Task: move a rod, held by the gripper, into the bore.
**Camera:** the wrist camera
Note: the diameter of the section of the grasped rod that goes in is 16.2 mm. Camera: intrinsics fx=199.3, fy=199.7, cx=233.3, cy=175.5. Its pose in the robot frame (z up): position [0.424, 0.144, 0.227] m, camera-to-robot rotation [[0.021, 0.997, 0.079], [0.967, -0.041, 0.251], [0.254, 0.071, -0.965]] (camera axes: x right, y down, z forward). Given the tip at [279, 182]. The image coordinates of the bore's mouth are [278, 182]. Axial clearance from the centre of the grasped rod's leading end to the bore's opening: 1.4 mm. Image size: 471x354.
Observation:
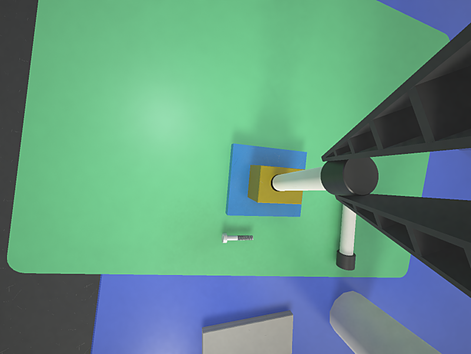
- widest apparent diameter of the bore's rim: 17 px
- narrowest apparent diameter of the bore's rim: 16 px
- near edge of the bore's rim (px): [270, 181]
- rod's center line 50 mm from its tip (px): [308, 179]
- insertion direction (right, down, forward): [-0.25, -0.07, 0.96]
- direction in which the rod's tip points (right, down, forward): [-0.21, 0.08, 0.97]
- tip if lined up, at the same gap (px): [279, 183]
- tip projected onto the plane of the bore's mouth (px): [279, 182]

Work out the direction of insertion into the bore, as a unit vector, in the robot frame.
[0.00, 0.00, -1.00]

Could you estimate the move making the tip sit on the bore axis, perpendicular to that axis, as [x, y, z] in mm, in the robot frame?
[0.2, -0.7, 0.0]

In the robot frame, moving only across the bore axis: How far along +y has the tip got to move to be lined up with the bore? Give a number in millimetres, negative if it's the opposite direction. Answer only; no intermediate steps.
-1

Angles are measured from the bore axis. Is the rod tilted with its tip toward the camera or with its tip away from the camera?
It's tilted 4° with its tip away from the camera.

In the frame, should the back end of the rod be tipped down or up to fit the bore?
down

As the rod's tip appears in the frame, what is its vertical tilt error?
Tip tilted down

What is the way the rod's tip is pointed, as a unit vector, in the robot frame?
[0.15, 0.04, -0.99]
